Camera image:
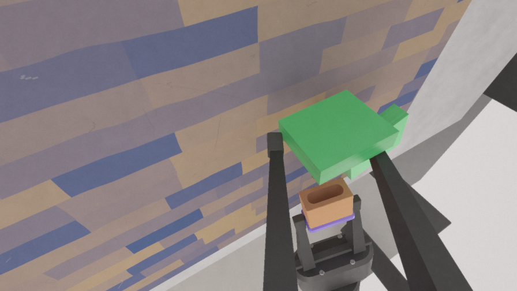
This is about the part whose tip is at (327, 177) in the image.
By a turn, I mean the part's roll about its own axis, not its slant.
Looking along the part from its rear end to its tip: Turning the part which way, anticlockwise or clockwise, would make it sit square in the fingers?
Clockwise
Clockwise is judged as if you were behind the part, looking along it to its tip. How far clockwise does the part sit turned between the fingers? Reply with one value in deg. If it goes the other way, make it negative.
-26
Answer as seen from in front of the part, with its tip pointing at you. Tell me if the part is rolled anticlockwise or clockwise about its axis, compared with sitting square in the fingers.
Clockwise
